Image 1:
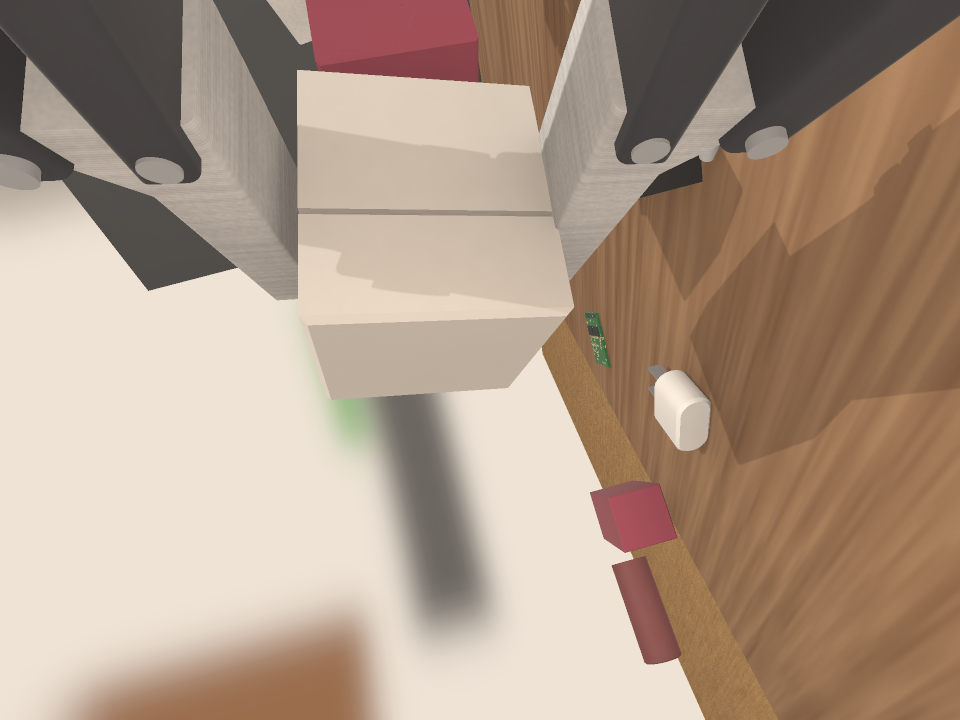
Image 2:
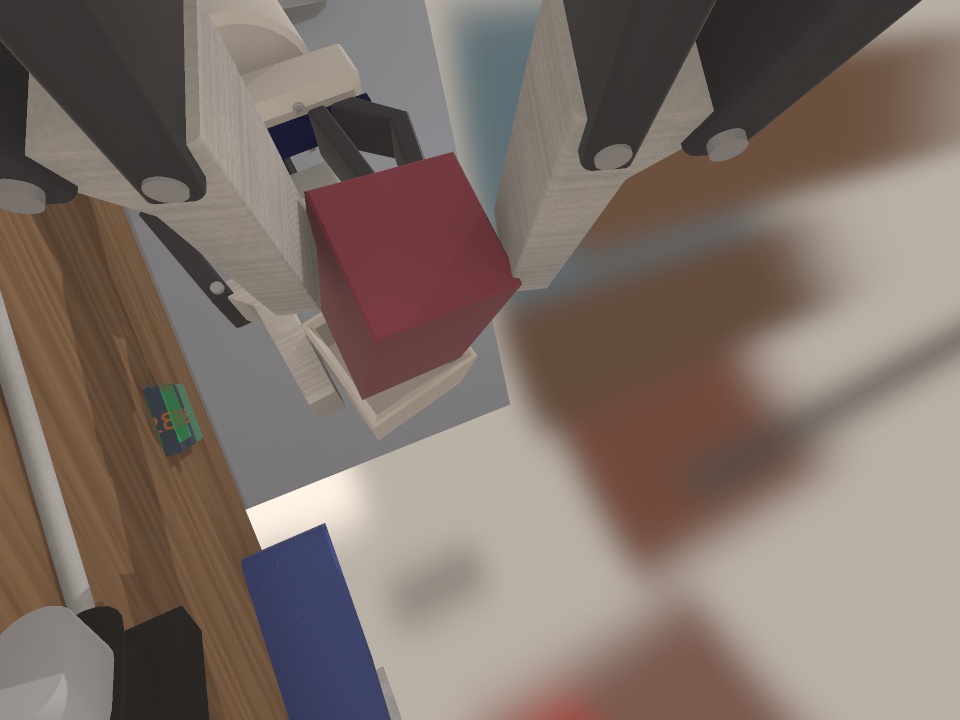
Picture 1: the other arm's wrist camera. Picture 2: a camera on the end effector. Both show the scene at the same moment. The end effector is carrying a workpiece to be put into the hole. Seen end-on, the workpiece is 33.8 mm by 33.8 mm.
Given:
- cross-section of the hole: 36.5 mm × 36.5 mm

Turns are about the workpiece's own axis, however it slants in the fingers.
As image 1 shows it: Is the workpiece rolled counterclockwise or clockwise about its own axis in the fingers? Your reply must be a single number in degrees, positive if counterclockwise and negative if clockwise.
-19
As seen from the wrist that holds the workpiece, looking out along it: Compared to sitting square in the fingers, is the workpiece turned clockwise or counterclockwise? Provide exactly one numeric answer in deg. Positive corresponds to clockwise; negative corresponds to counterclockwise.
-19
